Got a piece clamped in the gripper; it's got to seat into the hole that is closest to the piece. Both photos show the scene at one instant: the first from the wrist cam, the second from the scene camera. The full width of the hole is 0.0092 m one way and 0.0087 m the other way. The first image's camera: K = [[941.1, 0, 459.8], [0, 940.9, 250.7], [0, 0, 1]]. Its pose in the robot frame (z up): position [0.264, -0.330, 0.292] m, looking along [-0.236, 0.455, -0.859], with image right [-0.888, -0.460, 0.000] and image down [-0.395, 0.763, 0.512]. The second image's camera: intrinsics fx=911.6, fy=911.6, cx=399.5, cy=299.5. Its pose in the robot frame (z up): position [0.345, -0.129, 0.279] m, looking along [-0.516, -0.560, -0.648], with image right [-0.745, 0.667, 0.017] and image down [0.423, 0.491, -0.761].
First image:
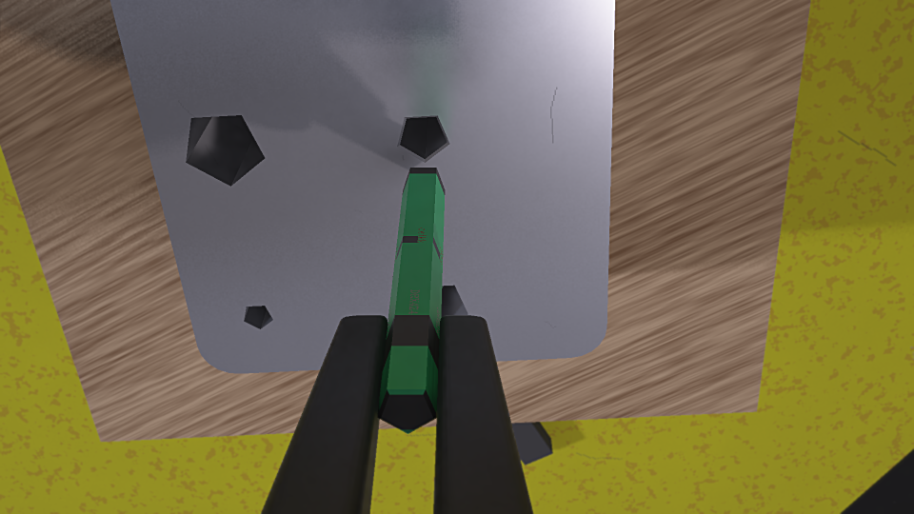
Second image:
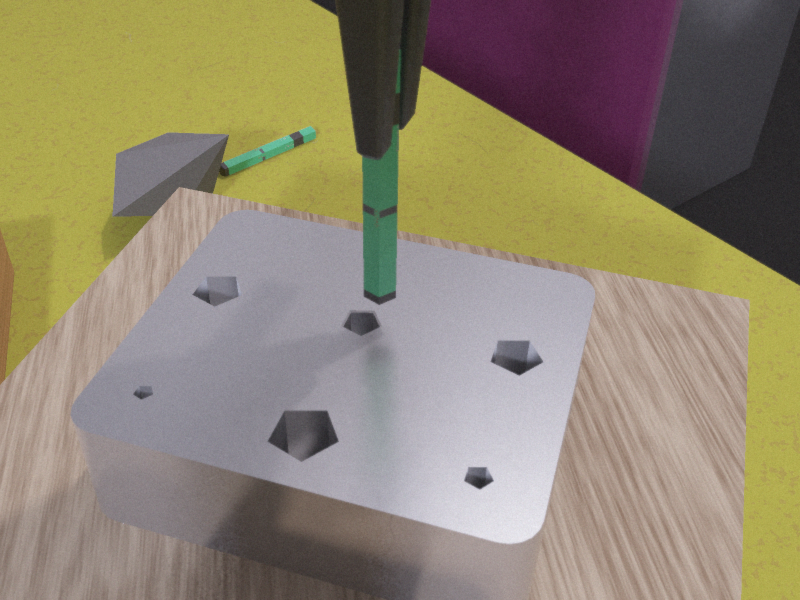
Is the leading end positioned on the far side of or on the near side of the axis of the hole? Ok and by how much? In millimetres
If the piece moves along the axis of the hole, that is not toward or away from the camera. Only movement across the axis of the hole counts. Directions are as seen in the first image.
far side, 4.7 mm

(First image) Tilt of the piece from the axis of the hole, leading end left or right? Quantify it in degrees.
0°

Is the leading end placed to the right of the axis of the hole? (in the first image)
yes

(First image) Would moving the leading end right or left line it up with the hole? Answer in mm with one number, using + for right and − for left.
-0.9
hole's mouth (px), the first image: (422, 137)
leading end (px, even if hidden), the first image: (423, 182)
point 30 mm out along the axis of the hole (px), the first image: (416, 212)
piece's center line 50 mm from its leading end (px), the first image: (412, 343)
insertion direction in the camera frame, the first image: [0.00, -0.51, 0.86]
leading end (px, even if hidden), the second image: (380, 295)
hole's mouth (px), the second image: (361, 321)
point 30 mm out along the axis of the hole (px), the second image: (360, 224)
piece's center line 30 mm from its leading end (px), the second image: (380, 191)
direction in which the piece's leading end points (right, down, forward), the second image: [-0.02, 0.76, 0.65]
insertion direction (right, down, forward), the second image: [-0.02, 0.76, 0.65]
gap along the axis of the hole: 9.7 mm
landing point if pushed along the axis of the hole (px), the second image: (380, 325)
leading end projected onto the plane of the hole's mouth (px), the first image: (425, 160)

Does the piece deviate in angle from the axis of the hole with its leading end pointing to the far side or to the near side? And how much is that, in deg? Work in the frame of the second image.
0°
